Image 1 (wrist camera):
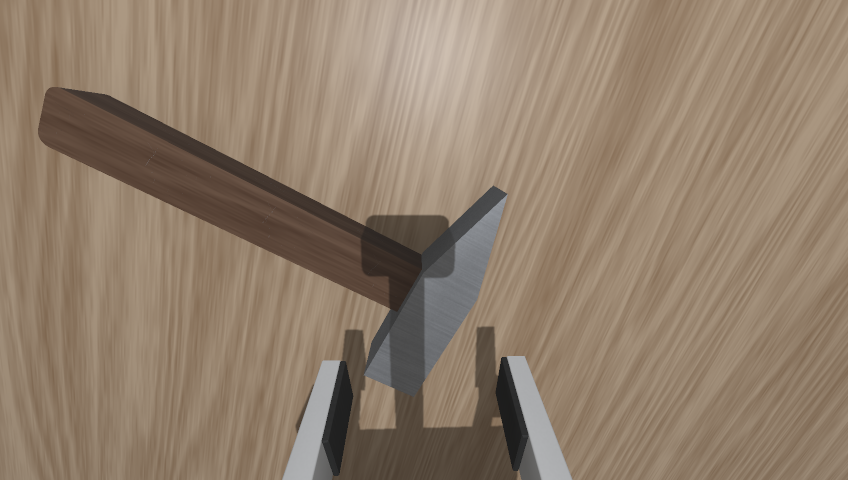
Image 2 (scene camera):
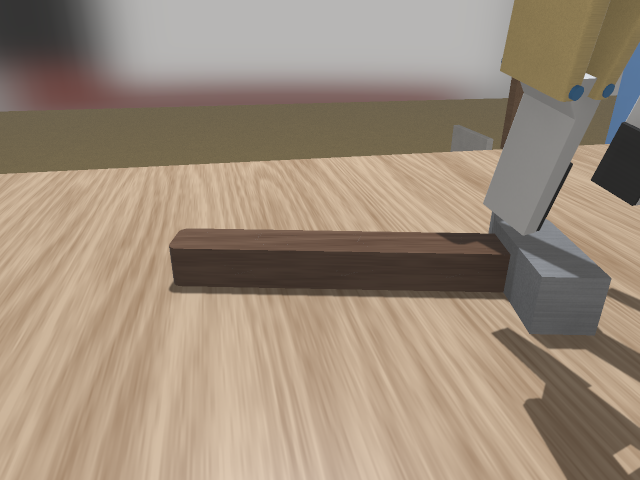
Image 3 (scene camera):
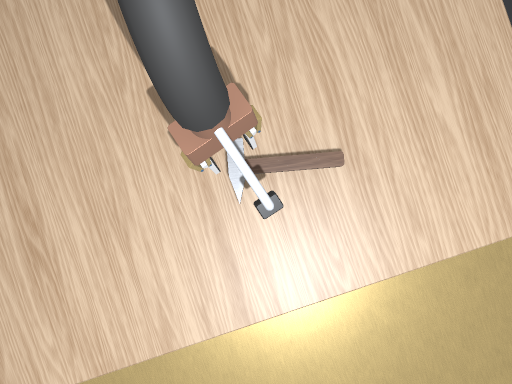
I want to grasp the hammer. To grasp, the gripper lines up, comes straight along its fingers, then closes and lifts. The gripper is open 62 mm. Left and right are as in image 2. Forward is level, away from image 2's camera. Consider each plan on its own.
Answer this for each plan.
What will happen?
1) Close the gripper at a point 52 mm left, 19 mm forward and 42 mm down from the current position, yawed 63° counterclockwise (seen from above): It's held firmly, and lifts cleanly.
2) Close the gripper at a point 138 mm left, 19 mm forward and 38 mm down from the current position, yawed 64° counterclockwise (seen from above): It swings in the fingers, since they grip too far from its center of mass.
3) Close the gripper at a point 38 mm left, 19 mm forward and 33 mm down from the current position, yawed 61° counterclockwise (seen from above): It's held firmly, and lifts cleanly.
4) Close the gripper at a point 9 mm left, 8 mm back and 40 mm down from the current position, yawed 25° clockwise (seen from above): It's held firmly, and lifts cleanly.
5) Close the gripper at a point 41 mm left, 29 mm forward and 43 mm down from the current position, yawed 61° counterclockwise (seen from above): It's held firmly, and lifts cleanly.
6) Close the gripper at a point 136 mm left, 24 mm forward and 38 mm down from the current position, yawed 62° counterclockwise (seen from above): It swings in the fingers, since they grip too far from its center of mass.
